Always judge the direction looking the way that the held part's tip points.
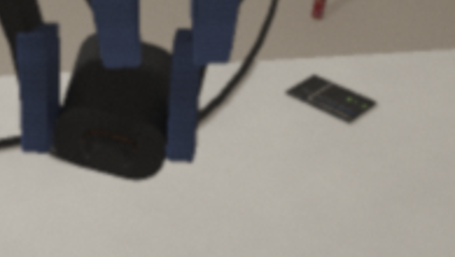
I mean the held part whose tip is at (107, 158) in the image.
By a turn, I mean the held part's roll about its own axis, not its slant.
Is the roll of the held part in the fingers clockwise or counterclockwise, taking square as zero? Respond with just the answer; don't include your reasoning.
counterclockwise
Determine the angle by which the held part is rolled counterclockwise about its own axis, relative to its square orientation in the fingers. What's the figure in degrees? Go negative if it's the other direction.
+14.9
